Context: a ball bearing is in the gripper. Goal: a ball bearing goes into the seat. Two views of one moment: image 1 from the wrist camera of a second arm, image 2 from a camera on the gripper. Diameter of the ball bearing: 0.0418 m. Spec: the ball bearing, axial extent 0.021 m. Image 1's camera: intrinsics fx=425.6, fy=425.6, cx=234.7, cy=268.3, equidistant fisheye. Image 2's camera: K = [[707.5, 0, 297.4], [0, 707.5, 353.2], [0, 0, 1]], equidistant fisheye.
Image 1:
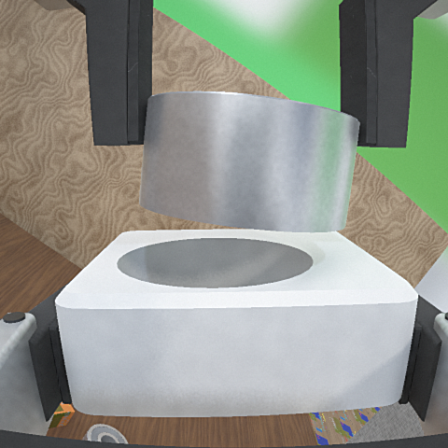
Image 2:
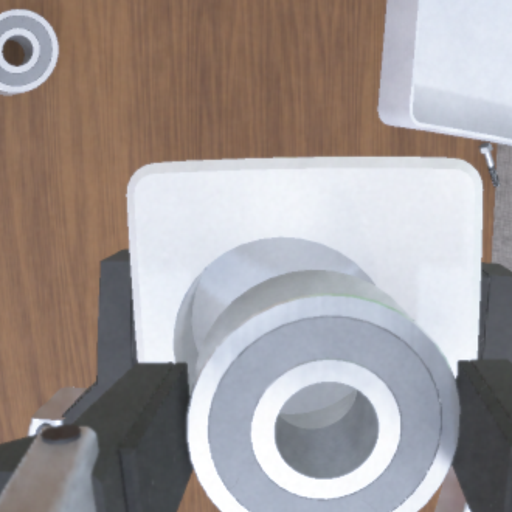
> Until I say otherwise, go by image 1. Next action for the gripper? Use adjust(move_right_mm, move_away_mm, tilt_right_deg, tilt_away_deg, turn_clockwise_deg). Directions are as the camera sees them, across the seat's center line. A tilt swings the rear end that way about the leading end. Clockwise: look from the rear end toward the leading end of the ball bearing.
adjust(-5.9, 3.8, -6, 0, 0)
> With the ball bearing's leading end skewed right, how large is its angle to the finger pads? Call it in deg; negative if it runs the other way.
-6.2
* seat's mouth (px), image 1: [214, 257]
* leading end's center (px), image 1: [242, 210]
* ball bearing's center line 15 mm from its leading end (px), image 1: [251, 136]
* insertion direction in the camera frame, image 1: [0.00, 0.96, 0.27]
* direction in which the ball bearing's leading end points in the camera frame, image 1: [-0.11, 0.96, 0.27]
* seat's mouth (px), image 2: [283, 348]
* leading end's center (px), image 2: [313, 387]
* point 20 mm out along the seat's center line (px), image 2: [277, 382]
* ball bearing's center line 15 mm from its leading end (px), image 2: [322, 418]
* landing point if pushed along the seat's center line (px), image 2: [313, 368]
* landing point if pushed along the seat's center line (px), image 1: [242, 261]
